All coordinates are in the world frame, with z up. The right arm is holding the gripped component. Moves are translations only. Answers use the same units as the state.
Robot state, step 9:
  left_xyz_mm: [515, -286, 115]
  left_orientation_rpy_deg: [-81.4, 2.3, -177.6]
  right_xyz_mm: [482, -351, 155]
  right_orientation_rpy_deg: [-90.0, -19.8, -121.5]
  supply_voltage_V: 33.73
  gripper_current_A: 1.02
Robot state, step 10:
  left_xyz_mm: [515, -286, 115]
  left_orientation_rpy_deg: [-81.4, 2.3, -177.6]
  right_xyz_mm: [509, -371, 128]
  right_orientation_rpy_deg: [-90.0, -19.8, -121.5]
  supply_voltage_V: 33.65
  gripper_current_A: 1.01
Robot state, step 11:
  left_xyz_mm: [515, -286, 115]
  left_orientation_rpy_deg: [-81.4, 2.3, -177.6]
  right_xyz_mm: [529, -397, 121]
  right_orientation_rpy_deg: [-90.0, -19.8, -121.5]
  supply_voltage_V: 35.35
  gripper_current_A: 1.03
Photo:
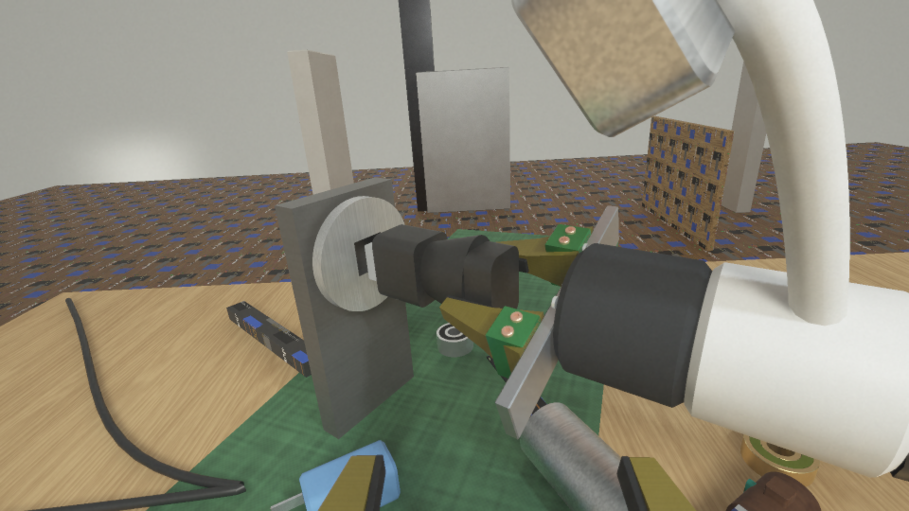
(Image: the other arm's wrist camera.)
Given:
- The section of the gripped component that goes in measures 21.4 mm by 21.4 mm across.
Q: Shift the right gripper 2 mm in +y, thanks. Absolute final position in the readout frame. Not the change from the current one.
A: [529, -395, 121]

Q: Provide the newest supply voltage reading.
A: 35.35 V
